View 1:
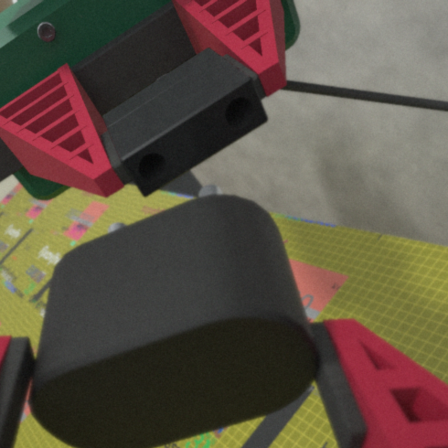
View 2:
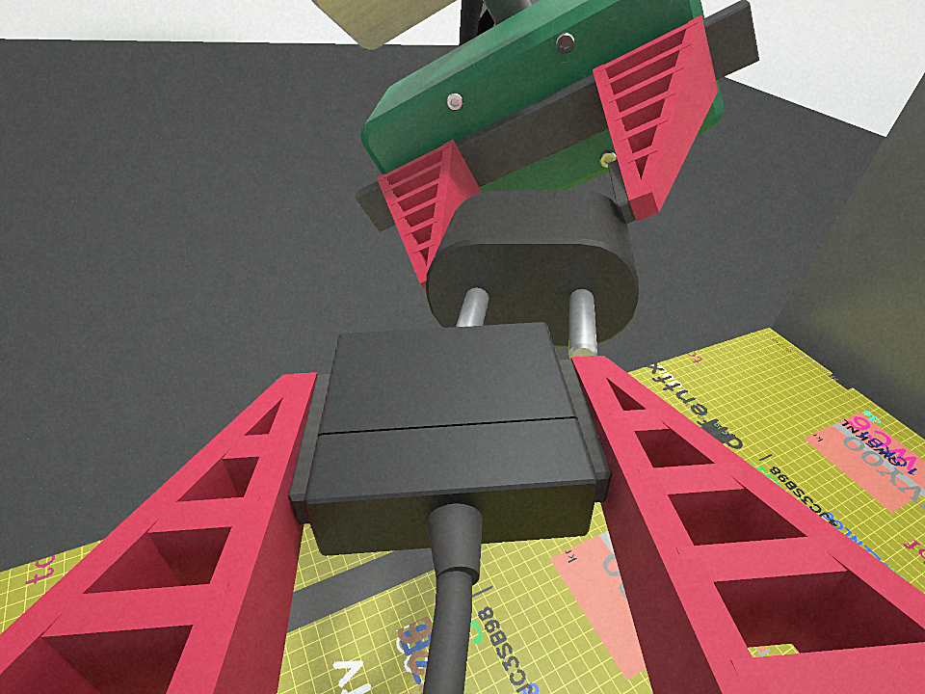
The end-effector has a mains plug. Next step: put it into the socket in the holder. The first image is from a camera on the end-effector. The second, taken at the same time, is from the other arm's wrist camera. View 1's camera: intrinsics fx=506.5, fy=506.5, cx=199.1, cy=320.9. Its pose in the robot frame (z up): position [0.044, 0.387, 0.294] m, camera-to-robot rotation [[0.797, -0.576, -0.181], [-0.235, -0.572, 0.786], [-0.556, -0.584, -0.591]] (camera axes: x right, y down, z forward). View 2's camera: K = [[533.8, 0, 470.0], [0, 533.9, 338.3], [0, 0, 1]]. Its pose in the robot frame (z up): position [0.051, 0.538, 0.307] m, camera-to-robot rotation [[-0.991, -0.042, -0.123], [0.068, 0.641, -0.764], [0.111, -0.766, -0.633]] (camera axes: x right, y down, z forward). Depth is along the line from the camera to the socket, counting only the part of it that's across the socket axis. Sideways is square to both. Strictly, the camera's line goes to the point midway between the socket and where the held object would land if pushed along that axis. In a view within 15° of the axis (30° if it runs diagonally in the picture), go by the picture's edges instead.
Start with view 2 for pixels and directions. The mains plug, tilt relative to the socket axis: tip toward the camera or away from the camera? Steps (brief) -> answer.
Tip at (521,354)
30 mm back along its center line: (532,265)
If it were straight, that would be at (499,262)
The difference has a component of 6.2 px away from the camera
At about 4.33 px/mm, that's 6.2 / 4.33 = 1.4 mm
Its rear end leans asin(1.4 / 30) = 3° that way, so its tip points toward the camera
Final answer: toward
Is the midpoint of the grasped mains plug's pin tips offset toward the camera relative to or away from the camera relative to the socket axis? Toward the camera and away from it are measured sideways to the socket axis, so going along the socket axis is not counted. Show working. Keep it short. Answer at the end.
View 2: tip at (521,354), socket at (444,353)
View 1: tip at (163,212), socket at (195,140)
Let g be the gap along the axis, d the offset away from view 2's camera, and s the offset to the right in view 2
s ≈ 11.2 mm
In view 2 it looks -0.9 mm out along the axis: 0.62 g - 0.78 d + 0.09 s = -0.9
In view 1 it looks 6.0 mm out along the axis: 0.41 g + 0.87 d - 0.26 s = 6.0
Solving: g = 6.2 mm, d = 7.3 mm
Final answer: away
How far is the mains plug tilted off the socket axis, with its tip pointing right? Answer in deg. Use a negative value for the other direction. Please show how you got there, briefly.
Tip at (521,354)
30 mm back along its center line: (532,265)
If it were straight, that would be at (499,262)
The difference has a component of 32.7 px right
At about 4.95 px/mm, that's 32.7 / 4.95 = 6.6 mm
Its rear end leans asin(6.6 / 30) = 13° that way, so its tip points left
Final answer: -13
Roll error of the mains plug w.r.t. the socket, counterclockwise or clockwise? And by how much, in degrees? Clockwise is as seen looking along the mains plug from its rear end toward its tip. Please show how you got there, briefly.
Across its tip, its midline runs from (449,351) to (596,357)
Matched to the socket, that would run from (449,348) to (596,360)
So it's rolled about 3° clockwise
Final answer: clockwise, 3°
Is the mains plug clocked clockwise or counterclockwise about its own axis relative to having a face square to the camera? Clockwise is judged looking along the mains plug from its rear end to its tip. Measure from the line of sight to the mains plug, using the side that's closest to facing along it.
clockwise
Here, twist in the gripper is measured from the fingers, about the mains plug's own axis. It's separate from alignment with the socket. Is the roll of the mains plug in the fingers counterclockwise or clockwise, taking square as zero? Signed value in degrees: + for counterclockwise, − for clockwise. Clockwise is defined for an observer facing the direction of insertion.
+23
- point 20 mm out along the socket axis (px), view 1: (228,183)
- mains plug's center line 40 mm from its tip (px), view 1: (171,380)
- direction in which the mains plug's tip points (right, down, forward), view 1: [-0.08, -0.72, 0.69]
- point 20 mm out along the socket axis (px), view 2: (440,280)
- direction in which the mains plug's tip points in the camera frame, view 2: [-0.15, 0.58, -0.80]
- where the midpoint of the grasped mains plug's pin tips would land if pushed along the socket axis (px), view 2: (527,379)
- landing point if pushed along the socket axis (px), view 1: (157,198)
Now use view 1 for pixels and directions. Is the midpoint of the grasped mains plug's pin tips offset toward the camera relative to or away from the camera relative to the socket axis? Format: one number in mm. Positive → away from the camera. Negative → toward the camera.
+5.7
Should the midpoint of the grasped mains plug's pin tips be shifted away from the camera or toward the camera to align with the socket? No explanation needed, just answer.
toward
